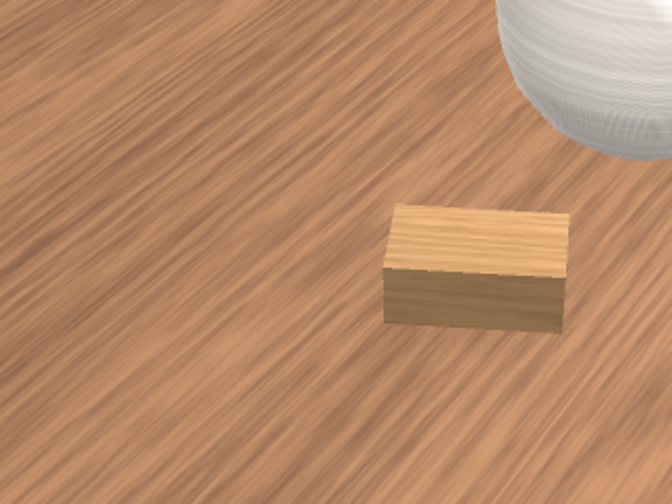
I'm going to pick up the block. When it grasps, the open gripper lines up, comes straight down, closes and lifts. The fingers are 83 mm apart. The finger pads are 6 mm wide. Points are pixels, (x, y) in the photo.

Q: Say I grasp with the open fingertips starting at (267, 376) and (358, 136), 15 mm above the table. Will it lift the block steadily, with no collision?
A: No.
